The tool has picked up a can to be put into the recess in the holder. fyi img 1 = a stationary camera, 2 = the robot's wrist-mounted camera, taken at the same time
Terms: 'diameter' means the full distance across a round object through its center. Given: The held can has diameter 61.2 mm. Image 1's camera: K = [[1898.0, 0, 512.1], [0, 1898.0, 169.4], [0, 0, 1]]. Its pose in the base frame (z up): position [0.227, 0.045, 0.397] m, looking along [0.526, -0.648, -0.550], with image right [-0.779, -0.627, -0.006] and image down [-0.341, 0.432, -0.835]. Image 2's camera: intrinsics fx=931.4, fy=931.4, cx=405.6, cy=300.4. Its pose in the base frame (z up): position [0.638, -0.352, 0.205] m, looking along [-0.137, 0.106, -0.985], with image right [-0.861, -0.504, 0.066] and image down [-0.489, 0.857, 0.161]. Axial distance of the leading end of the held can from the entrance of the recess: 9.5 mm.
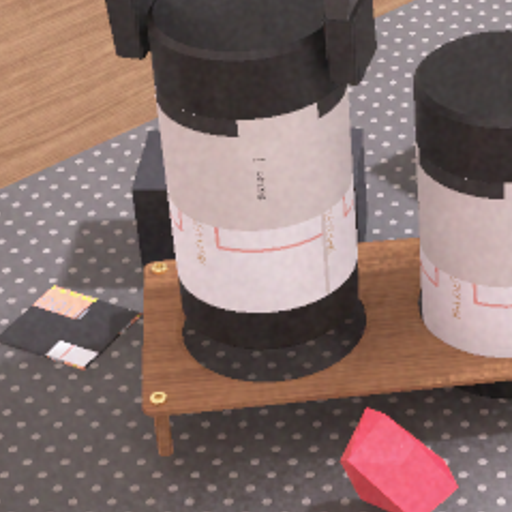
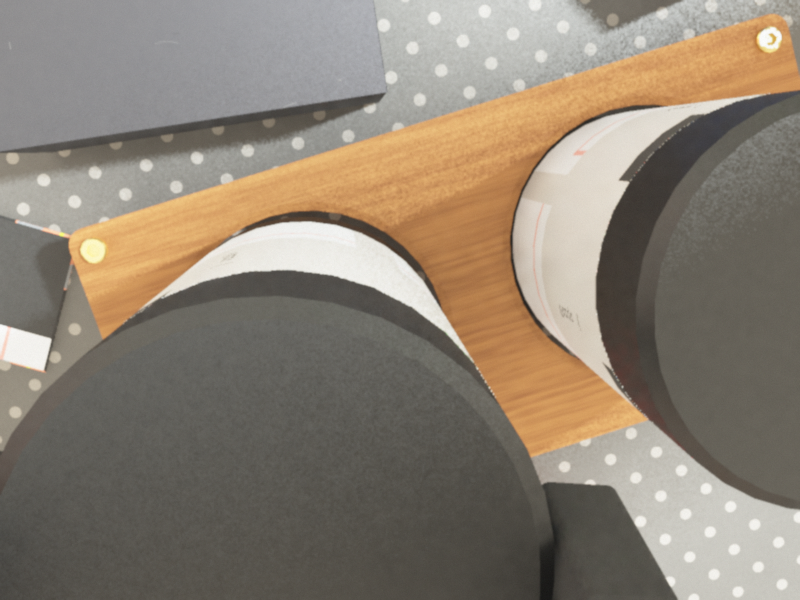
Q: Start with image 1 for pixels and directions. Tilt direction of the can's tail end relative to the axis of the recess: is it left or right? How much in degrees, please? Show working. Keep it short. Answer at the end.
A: Leading end at (271, 297)
50 mm back along its center line: (260, 177)
If it were straight, that would be at (259, 177)
The difference has a component of 0.6 px right
At about 3.05 px/mm, that's 0.6 / 3.05 = 0.2 mm
Its tail end leans asin(0.2 / 50) = 0° that way
=> 0°

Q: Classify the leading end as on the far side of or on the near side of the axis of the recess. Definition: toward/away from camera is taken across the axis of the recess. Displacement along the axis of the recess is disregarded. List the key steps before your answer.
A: Image 1: leading end at (271, 297), recess at (274, 321)
Image 2: leading end at (307, 352), recess at (311, 347)
Let g be the gap along the axis, d the offset away from image 1's camera, and s the offset to the right in image 1
s ≈ -0.4 mm
In image 1 it looks 8.1 mm out along the axis: 0.79 g + 0.61 d = 8.1
In image 2 it looks 1.3 mm out along the axis: 0.21 g - 0.87 d - 0.45 s = 1.3
Solving: g = 9.5 mm, d = 1.0 mm
=> Far side

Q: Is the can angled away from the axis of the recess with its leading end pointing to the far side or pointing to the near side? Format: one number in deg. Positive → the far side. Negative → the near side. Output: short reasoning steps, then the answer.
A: If it were straight, the can would be seen about 53° from end-on
It's seen about 53° from end-on
Its tail end leans 53 - 53 = 0°
=> 0

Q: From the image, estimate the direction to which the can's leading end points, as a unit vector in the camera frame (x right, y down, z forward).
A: [0.00, 0.83, 0.55]

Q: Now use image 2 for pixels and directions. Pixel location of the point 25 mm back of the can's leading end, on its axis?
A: (302, 379)

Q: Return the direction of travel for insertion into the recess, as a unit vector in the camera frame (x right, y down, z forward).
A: [-0.07, -0.16, 0.98]

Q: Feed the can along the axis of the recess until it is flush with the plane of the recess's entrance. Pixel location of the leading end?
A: (308, 343)

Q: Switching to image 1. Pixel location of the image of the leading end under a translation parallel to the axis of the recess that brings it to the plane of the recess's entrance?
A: (273, 319)

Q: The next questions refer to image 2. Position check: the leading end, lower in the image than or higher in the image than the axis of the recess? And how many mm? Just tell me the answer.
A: 0.9 mm higher

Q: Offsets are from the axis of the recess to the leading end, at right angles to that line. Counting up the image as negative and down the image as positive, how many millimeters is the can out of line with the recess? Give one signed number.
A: -0.9 mm
